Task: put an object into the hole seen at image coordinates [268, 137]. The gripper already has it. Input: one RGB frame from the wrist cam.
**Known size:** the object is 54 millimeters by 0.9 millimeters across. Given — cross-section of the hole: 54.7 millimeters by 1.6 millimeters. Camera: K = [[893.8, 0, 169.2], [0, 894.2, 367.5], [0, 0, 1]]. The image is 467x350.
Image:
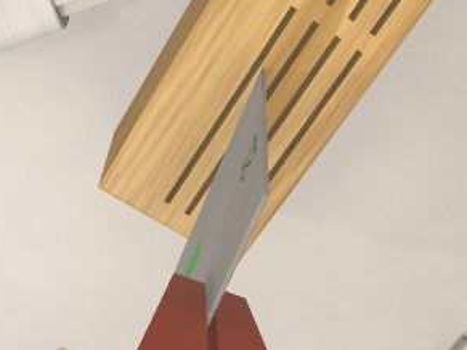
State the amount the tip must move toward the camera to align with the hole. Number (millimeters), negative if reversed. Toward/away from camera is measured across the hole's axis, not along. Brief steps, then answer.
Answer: Tip at (217, 175), hole at (268, 137)
Gap along the axis ≈ 2.1 mm
Pushed straight in, it lands at (217, 171)
Its miss has a component of 31.3 px away from the camera
Scale that way ≈ 3.96 px/mm
Offset = 31.3 / 3.96 = 7.9 mm
Answer: 7.9
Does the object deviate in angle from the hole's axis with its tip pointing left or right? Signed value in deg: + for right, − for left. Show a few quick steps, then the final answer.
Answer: Tip at (217, 175)
50 mm back along its center line: (207, 256)
If it were straight, that would be at (214, 277)
The difference has a component of 5.6 px left
At about 5.12 px/mm, that's 5.6 / 5.12 = 1.1 mm
Its rear end leans asin(1.1 / 50) = 1° that way, so its tip points right
Answer: 1
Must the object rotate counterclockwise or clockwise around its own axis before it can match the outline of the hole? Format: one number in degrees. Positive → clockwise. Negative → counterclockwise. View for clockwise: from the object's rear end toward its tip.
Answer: 10
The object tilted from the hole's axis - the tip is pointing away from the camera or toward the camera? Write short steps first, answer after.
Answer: If it were straight, the object would be seen about 23° from end-on
It's seen about 18° from end-on
Its rear end leans 23 - 18 = 5° toward the camera, so its tip points away from the camera
Answer: away
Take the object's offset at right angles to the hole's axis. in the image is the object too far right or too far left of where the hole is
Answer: too far left
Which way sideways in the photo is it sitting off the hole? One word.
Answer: left
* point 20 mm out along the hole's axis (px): (271, 171)
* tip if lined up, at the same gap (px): (268, 141)
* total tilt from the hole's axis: 5°
